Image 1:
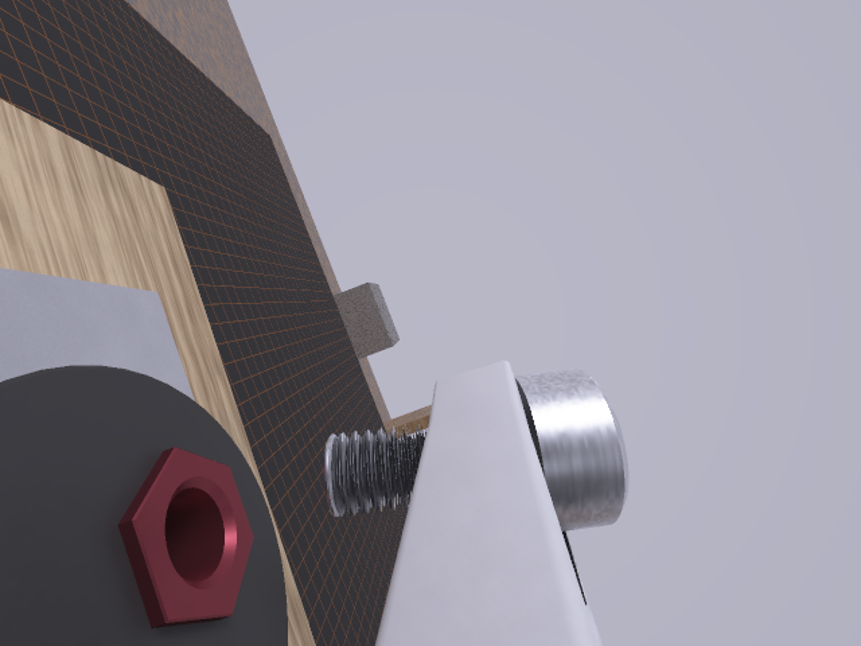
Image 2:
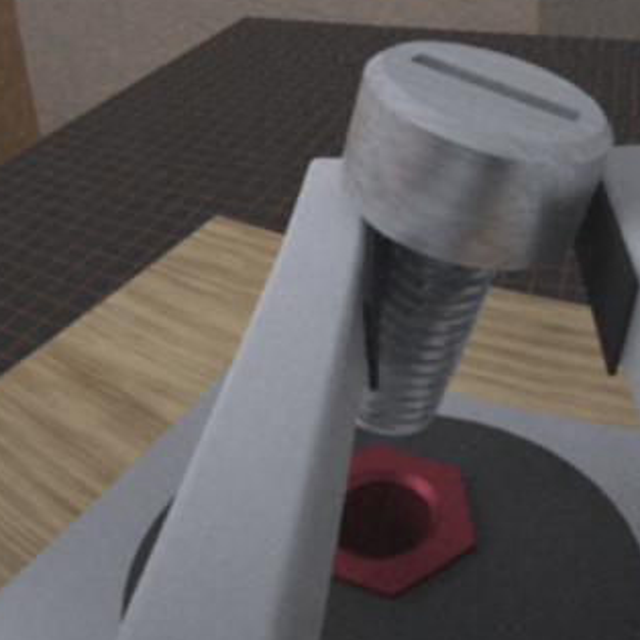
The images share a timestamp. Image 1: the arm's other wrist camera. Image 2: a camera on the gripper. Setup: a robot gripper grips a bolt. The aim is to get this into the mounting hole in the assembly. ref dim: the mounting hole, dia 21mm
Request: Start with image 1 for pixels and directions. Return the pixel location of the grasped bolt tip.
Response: (332, 474)
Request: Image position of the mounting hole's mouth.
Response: (204, 529)
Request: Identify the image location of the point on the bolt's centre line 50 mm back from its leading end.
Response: (531, 450)
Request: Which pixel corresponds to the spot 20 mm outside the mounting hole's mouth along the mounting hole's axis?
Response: (282, 501)
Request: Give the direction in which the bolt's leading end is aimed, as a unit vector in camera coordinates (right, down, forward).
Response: [-0.99, 0.10, -0.06]
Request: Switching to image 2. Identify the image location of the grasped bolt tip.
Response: (384, 400)
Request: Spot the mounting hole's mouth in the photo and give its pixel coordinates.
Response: (381, 512)
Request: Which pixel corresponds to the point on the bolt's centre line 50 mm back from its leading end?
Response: (464, 180)
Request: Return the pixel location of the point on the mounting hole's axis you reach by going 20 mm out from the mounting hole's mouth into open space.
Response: (377, 457)
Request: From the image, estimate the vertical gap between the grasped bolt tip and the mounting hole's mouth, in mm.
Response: 31.1 mm
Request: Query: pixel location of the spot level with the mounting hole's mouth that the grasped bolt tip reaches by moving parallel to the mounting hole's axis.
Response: (389, 493)
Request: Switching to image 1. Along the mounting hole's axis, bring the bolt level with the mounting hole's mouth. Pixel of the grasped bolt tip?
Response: (216, 517)
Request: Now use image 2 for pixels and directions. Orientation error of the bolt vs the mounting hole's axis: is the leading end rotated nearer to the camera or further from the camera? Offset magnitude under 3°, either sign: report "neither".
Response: neither
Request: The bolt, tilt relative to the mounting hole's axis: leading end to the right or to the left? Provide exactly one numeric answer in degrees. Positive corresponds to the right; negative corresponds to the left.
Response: -16
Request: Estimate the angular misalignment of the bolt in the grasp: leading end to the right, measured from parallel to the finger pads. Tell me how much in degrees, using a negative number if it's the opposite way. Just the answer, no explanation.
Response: -16
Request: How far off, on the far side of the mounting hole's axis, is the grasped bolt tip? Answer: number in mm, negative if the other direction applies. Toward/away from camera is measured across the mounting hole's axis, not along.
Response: 5.3
